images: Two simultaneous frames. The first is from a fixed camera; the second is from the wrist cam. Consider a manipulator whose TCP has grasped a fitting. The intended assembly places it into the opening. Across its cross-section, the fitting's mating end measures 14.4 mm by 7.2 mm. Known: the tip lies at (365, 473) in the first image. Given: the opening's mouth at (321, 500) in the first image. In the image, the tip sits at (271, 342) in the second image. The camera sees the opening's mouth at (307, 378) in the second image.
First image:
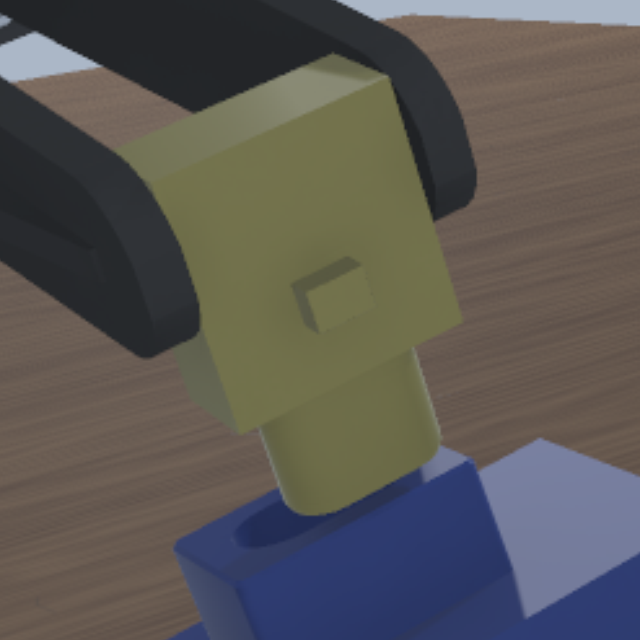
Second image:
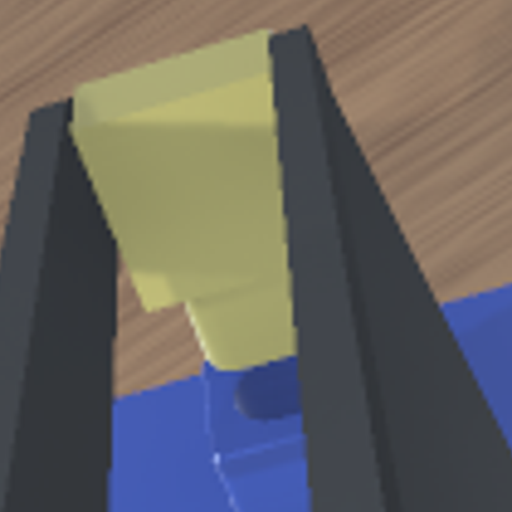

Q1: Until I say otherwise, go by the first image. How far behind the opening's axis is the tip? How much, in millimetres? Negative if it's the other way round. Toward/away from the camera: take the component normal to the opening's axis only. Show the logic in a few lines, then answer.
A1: The first image: tip at (365, 473), opening at (321, 500)
The second image: tip at (271, 342), opening at (307, 378)
Let g be the gap along the axis, d the offset away from the first image's camera, and s the offset to the right in the first image
s ≈ 4.2 mm
In the first image it looks 0.8 mm out along the axis: 0.93 g + 0.36 d = 0.8
In the second image it looks 5.1 mm out along the axis: 0.73 g - 0.61 d + 0.31 s = 5.1
Solving: g = 2.2 mm, d = -3.6 mm
Final answer: -3.6
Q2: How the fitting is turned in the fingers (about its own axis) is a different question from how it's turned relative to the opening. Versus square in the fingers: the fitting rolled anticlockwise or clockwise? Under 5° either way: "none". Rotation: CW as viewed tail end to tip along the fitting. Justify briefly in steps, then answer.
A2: Across its tip, its midline runs from (295, 510) to (433, 436)
Square in the fingers, that would run from (295, 510) to (433, 436)
So it's rolled about 0°
Final answer: none
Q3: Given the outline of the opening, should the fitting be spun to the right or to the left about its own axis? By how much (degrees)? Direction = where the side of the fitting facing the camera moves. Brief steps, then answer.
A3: Across its tip, its midline runs from (295, 510) to (433, 436)
Matched to the opening, that would run from (295, 510) to (433, 436)
So it's rolled about 0°
Final answer: 0°
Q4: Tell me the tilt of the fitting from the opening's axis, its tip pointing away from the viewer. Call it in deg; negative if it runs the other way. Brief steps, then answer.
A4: If it were straight, the fitting would be seen about 69° from end-on
It's seen about 62° from end-on
Its tail end leans 69 - 62 = 7° toward the viewer, so its tip points away from the viewer
Final answer: 7
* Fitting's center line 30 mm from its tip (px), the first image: (259, 156)
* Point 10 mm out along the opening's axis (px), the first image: (281, 396)
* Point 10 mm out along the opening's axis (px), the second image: (280, 312)
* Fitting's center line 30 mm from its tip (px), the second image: (182, 109)
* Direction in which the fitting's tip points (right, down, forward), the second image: [0.31, 0.84, 0.45]
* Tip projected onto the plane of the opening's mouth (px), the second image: (277, 356)
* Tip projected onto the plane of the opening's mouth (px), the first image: (374, 495)
